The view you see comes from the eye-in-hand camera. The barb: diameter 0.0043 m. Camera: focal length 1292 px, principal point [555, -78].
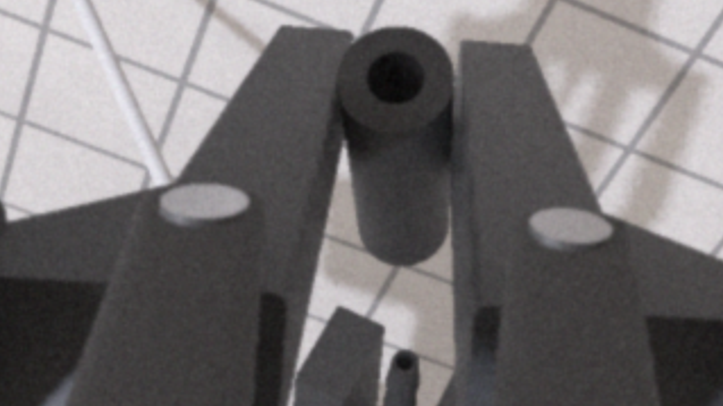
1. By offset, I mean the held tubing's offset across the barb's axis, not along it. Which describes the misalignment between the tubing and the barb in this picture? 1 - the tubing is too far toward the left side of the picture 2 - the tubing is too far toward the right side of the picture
1

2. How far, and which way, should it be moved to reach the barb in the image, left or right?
2 mm right

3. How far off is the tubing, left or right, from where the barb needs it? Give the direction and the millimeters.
2 mm left

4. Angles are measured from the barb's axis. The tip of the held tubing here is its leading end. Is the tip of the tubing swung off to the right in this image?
Yes.

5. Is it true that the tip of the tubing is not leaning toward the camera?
Yes

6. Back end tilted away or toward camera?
toward
